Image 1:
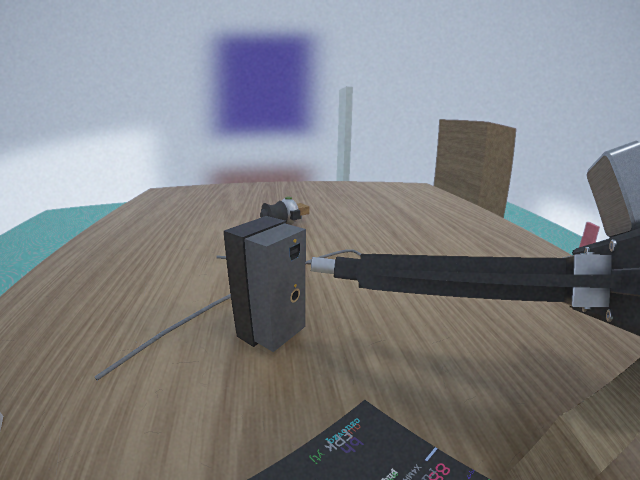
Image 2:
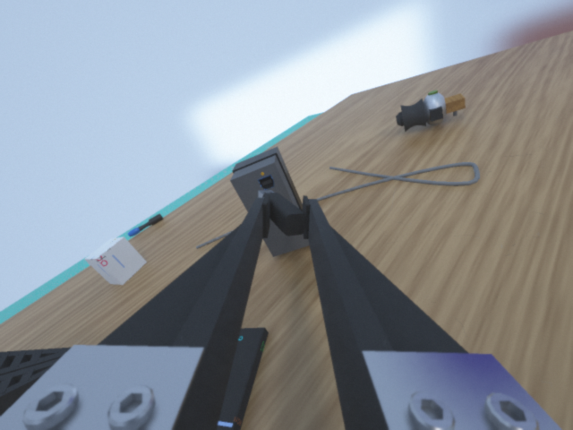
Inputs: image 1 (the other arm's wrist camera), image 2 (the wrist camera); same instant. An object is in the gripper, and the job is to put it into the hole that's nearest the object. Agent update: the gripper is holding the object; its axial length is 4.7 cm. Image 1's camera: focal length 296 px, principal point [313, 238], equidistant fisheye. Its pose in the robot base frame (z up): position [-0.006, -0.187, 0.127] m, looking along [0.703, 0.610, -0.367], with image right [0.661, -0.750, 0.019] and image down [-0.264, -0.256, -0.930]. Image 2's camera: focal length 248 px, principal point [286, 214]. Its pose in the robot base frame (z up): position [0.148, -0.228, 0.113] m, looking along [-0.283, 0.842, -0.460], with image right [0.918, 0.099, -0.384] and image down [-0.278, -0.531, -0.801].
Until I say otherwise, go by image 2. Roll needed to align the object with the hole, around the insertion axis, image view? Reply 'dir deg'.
ccw 28

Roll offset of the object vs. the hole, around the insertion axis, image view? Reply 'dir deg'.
cw 28

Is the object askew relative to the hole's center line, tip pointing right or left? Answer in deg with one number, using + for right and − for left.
-20

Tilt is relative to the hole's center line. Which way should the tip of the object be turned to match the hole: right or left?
Right

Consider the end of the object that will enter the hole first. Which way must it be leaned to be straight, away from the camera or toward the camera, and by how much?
Toward the camera, 13°

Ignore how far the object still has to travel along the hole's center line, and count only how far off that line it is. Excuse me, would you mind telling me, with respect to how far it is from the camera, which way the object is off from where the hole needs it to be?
Too far from the camera

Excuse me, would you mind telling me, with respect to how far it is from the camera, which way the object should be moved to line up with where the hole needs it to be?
Nearer the camera
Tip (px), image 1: [312, 264]
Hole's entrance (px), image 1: [294, 252]
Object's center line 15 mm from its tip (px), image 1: [341, 267]
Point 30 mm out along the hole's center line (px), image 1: [343, 267]
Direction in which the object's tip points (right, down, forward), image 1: [-0.98, -0.11, 0.18]
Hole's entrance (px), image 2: [266, 182]
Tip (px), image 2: [264, 196]
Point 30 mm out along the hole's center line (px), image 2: [262, 204]
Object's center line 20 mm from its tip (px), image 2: [275, 206]
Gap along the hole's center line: 13.0 mm
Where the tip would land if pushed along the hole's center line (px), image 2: [266, 187]
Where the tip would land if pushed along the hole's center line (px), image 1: [292, 257]
